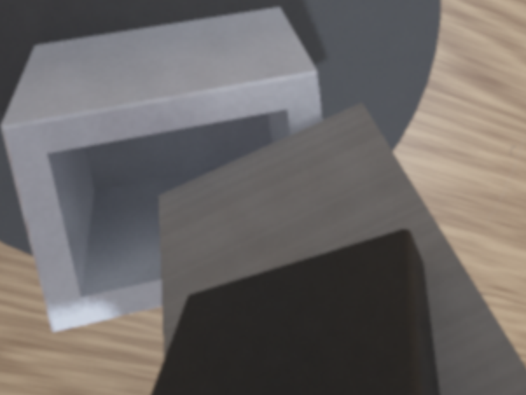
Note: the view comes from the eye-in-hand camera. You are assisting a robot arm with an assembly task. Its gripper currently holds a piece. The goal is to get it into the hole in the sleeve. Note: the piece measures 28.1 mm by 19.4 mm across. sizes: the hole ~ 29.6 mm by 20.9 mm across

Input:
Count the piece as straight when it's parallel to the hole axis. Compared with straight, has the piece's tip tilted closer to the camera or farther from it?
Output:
Closer to the camera.

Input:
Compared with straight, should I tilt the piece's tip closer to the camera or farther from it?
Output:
Farther from the camera.

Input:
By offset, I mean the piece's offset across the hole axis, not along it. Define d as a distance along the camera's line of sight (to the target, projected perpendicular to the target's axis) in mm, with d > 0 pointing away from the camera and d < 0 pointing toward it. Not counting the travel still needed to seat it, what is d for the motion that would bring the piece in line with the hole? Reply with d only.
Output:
-3.3

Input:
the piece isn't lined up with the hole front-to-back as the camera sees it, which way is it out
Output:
back, away from the camera

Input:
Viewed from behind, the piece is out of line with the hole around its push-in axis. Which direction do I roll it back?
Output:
Clockwise

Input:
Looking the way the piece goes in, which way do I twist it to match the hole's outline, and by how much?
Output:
Clockwise, 16°

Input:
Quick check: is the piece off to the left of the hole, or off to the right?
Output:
It's off to the right.

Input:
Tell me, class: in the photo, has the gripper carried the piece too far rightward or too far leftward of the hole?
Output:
It has carried it too far rightward.

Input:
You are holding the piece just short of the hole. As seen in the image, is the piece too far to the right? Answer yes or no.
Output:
Yes
